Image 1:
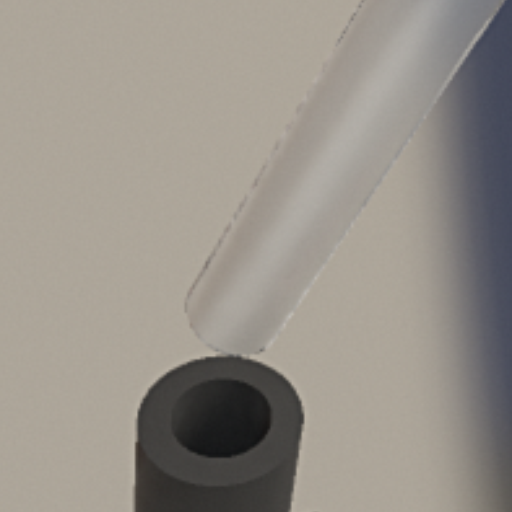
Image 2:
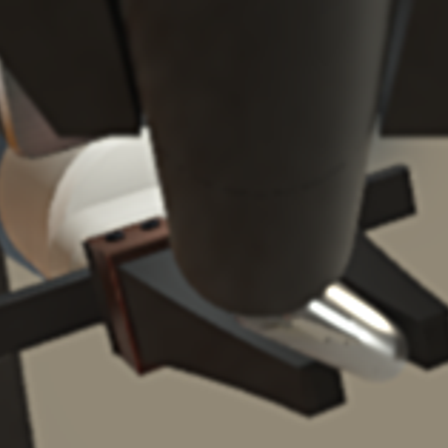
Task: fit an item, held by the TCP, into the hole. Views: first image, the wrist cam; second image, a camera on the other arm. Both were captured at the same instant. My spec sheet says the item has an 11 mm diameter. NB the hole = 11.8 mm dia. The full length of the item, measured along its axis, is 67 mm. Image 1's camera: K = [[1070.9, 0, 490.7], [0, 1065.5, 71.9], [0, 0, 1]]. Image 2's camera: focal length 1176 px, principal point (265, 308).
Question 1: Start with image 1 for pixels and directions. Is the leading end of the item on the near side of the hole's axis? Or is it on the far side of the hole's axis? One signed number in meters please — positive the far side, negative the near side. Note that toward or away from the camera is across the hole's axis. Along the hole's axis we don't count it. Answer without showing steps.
0.0000
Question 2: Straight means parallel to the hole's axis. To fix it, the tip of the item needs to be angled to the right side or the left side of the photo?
It needs to be angled to the right side.
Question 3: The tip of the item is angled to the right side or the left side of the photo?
It is angled to the left side.
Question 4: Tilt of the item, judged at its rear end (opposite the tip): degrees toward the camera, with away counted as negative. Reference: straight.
4°
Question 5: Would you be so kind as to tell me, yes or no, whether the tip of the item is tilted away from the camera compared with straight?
Yes
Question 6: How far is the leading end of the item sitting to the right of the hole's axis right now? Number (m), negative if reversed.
-0.0001
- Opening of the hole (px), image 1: (221, 416)
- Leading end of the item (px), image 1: (229, 319)
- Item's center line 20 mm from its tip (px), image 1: (305, 199)
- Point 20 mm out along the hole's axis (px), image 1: (233, 294)
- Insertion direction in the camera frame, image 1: [-0.19, 0.84, 0.51]
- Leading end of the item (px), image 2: (261, 283)
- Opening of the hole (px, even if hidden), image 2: (261, 231)
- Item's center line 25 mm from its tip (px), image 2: (315, 314)
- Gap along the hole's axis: 0.0162 m
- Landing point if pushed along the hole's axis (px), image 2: (260, 232)
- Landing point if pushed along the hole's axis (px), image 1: (221, 416)
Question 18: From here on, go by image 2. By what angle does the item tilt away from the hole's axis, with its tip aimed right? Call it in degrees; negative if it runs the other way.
-17
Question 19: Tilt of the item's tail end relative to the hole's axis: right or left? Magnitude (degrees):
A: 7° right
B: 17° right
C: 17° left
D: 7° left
B
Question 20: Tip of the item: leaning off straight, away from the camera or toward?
Toward
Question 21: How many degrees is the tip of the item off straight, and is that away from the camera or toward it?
9°, toward the camera
